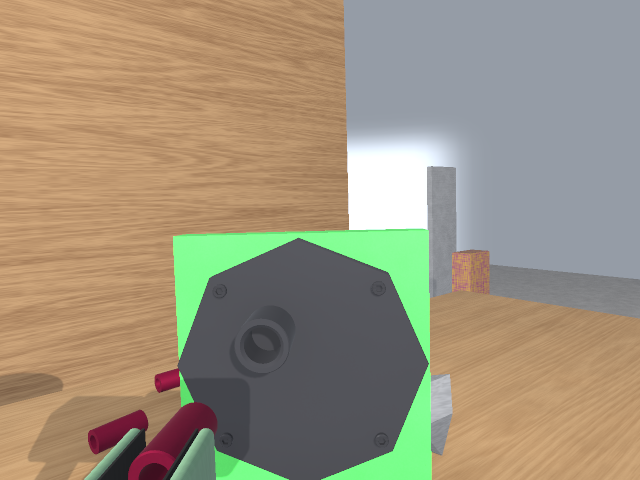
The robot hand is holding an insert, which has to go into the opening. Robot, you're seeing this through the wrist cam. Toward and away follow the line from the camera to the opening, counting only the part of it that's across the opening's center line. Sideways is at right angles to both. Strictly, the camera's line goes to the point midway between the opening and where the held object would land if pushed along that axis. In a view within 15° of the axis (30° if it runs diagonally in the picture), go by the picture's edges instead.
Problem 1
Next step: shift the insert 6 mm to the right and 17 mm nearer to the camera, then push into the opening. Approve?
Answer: Not yet. Swing the insert's tail end 4° further from the camera, pivoting on its tip. Then make that move, and push it straight in.
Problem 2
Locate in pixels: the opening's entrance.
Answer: (261, 346)
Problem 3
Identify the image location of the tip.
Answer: (195, 424)
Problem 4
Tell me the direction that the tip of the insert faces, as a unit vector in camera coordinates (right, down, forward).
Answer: [0.05, 0.00, 1.00]
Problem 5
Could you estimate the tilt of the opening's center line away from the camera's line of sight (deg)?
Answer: 21
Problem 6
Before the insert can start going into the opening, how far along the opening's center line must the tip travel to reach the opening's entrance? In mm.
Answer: 40 mm
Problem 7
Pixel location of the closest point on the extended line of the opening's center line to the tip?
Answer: (238, 388)
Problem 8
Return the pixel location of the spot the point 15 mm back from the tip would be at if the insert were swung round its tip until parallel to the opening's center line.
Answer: (178, 451)
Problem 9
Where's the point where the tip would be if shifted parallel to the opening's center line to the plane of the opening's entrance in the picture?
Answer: (228, 374)
